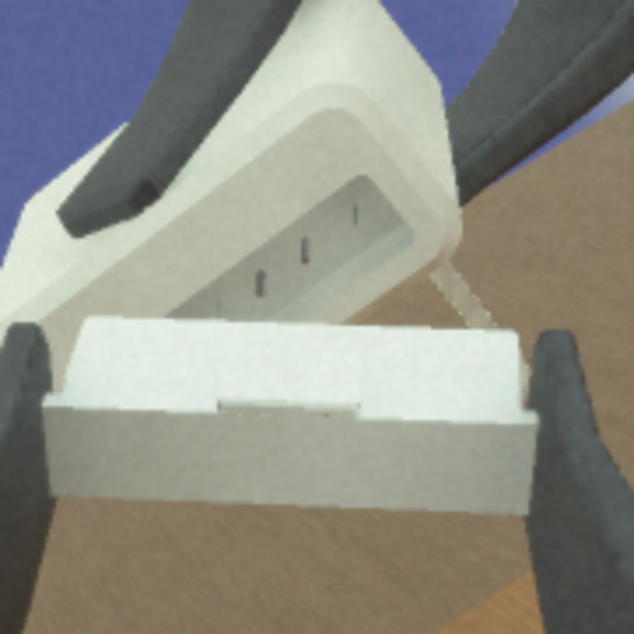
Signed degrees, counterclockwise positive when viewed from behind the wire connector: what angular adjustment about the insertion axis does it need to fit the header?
+38.8

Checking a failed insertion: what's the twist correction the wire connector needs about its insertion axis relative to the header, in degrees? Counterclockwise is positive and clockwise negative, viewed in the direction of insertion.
38.8°

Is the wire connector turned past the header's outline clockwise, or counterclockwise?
clockwise

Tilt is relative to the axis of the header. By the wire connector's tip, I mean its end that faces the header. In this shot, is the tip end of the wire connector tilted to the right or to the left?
It's tilted to the right.

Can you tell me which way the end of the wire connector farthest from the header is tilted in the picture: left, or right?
Left

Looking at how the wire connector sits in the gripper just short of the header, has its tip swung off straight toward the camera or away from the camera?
Its tip has swung 1.9° toward the camera.

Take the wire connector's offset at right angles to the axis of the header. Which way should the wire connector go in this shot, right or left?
It should go left.

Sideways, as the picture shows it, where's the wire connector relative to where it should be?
Too far right

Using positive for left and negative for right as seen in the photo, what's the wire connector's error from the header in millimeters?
-6 mm

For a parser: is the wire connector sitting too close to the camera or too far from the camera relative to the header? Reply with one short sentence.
It is too close to the camera.
